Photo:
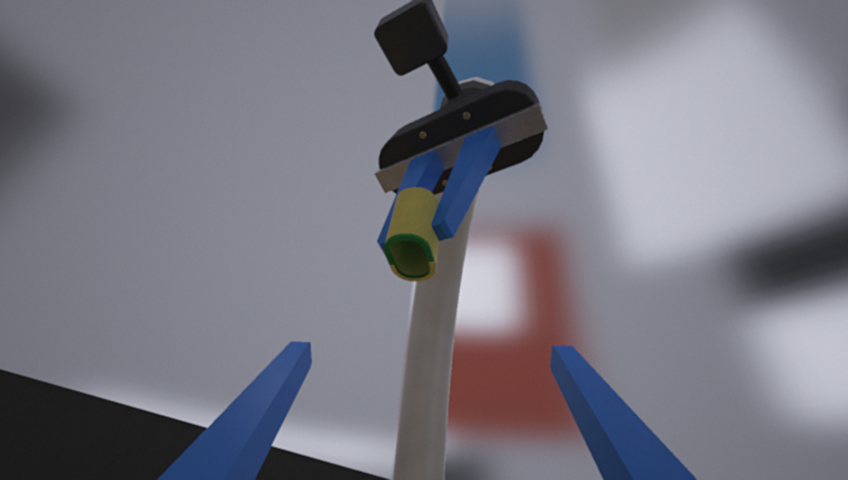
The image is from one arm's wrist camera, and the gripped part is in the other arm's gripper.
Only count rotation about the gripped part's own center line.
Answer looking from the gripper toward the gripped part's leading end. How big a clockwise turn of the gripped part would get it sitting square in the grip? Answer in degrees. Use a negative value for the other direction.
15.3
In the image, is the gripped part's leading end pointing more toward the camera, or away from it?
toward
